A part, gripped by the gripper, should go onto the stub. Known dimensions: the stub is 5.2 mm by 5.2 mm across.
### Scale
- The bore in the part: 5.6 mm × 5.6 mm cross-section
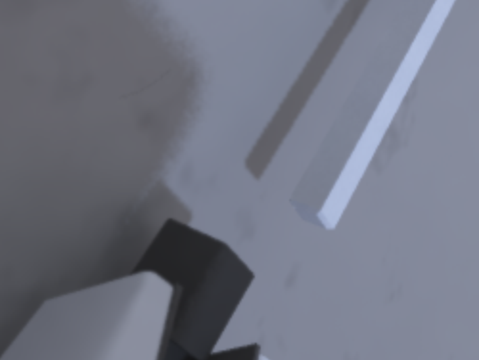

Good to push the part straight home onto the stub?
Not yet. Turn the part 3° counterclockwise, as seen from its tail end. Shift the part 8.6 mm right and 6.3 mm away from the camera. Then slide it straight on.
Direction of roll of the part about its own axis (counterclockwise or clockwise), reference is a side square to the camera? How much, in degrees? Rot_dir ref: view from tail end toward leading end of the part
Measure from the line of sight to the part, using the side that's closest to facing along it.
35° counterclockwise
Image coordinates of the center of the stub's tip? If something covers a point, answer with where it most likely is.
(309, 217)
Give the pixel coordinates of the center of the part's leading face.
(212, 246)
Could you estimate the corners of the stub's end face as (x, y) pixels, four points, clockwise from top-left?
(291, 205), (316, 214), (327, 229), (302, 220)
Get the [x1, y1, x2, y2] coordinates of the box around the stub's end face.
[291, 205, 327, 229]
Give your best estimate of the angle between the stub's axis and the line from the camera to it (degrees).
75
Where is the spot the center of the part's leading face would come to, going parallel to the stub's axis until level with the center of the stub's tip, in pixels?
(259, 171)
